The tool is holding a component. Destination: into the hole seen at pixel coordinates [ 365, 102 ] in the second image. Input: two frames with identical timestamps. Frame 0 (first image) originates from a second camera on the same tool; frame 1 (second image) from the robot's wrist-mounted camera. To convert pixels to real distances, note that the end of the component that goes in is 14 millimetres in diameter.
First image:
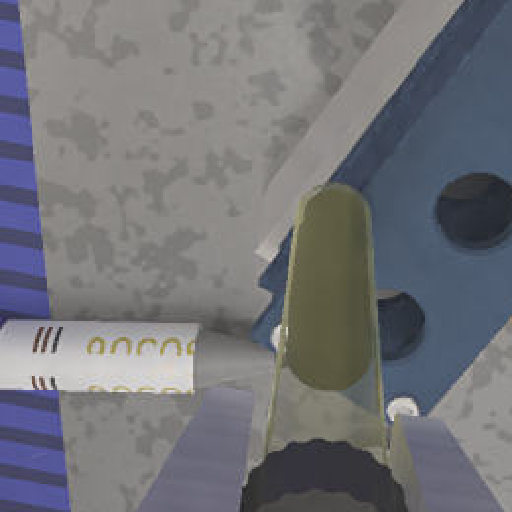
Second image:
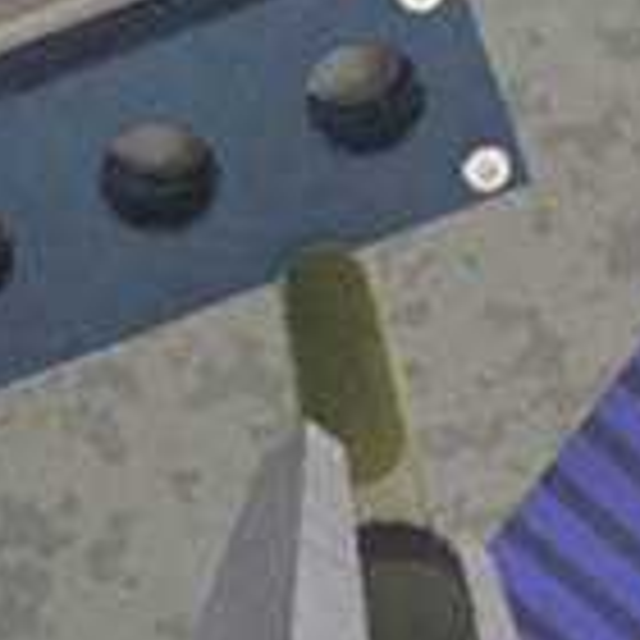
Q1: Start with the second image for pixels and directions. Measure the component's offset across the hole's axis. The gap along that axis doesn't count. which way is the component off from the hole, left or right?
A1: left
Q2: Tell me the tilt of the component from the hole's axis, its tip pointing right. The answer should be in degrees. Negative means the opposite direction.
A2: 1
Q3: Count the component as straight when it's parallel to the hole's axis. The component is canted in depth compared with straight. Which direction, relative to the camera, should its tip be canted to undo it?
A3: Away from the camera
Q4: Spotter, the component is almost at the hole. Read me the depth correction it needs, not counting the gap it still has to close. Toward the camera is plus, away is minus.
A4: +24 mm
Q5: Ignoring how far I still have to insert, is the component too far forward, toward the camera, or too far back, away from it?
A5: It's too far back.
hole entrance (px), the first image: (386, 328)
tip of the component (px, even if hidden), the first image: (333, 215)
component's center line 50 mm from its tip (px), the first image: (326, 408)
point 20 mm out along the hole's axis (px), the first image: (393, 404)
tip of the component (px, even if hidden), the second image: (325, 283)
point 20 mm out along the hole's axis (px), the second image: (384, 157)
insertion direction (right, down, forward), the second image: [-0.15, -0.36, 0.92]
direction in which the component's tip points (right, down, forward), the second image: [-0.14, -0.39, 0.91]
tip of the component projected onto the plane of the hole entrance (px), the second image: (324, 278)
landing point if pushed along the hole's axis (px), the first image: (333, 211)
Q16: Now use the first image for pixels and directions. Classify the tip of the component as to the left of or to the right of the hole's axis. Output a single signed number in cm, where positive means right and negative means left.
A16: -0.9
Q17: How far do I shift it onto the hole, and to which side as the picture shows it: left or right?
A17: 9 mm to the right
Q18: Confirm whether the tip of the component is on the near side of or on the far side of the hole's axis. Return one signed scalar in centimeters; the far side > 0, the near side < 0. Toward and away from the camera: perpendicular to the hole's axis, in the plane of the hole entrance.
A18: -2.5
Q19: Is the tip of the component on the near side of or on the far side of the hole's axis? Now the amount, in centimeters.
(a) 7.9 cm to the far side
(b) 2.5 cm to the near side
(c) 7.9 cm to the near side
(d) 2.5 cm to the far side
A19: b
